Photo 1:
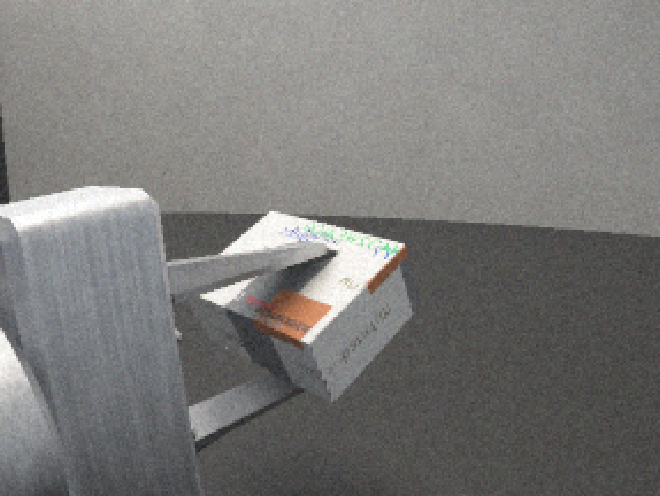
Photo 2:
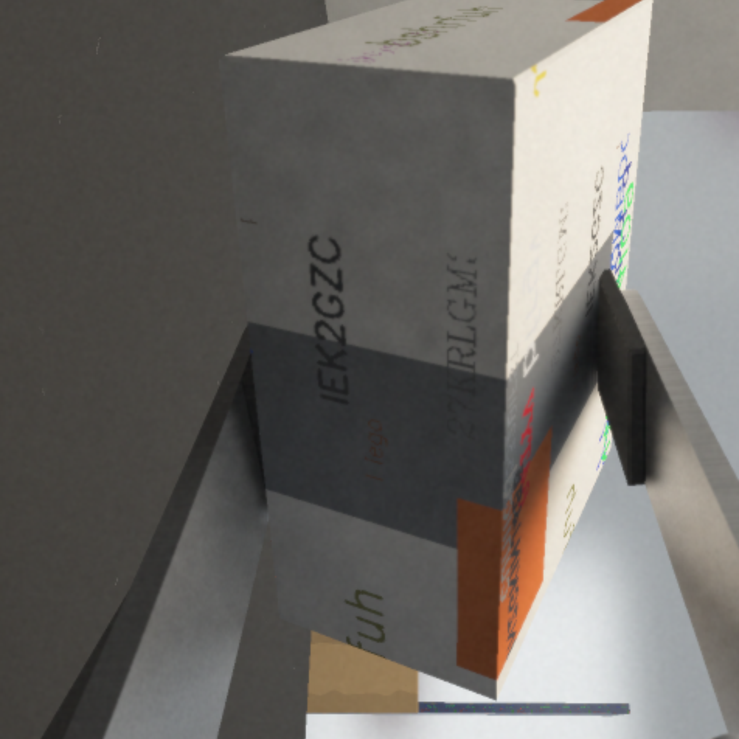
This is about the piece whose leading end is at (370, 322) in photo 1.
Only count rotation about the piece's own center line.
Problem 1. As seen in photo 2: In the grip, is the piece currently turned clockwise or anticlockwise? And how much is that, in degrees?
Clockwise, 24°
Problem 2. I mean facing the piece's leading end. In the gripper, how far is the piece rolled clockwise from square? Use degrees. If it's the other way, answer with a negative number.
-24
